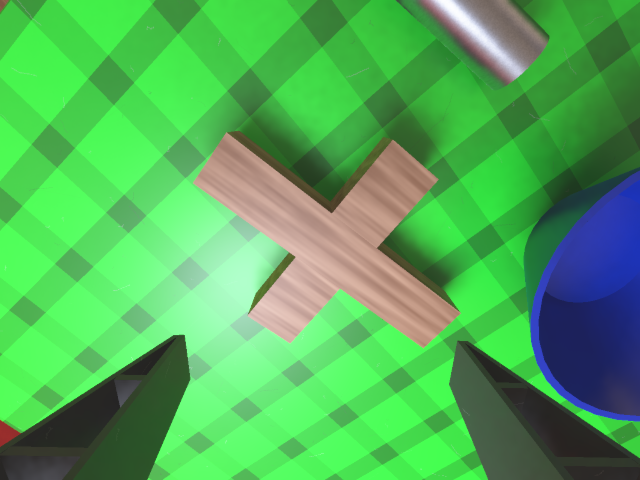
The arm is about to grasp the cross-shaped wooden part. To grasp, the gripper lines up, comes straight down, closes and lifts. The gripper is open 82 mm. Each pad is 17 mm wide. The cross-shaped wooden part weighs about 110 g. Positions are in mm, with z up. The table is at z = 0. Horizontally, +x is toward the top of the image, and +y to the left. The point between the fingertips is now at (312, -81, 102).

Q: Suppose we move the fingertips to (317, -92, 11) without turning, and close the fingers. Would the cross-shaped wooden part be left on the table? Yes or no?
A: No

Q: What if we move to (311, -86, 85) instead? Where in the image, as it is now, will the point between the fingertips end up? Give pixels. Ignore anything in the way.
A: (333, 330)

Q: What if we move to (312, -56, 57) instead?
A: (263, 291)
